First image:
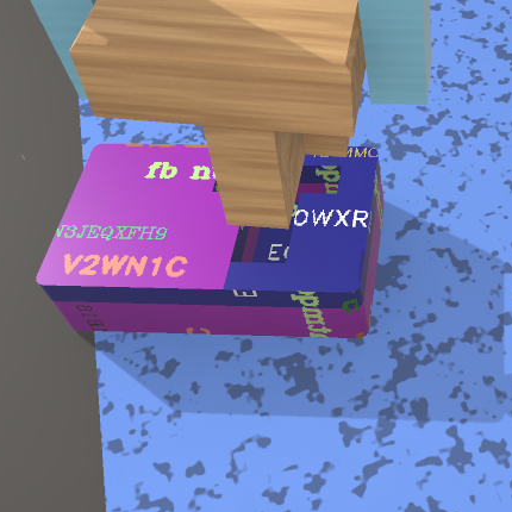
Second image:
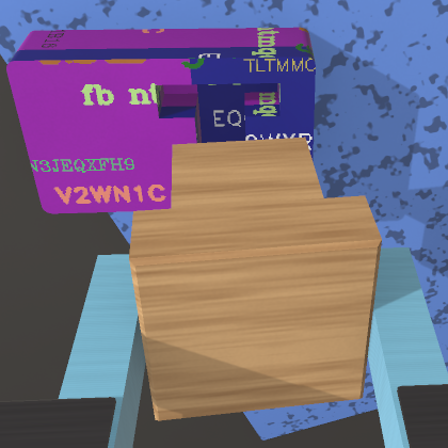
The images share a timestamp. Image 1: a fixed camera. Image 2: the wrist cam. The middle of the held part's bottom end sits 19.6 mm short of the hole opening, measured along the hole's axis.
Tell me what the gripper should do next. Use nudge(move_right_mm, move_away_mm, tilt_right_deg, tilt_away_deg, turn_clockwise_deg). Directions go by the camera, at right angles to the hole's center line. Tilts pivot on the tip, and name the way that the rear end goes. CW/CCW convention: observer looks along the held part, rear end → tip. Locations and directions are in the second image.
nudge(-6.0, -5.2, -5, 0, -1)
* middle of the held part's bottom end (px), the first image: (272, 174)
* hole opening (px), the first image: (269, 211)
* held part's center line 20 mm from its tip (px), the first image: (261, 109)
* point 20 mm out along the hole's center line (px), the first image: (253, 156)
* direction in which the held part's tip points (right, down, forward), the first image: [-0.05, 0.59, 0.80]
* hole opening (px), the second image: (221, 137)
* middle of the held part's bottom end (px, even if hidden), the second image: (241, 193)
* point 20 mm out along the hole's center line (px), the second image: (218, 177)
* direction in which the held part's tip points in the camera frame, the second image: [-0.14, -0.57, 0.81]
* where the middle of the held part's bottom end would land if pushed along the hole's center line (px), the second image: (241, 154)
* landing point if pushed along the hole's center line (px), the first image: (287, 228)
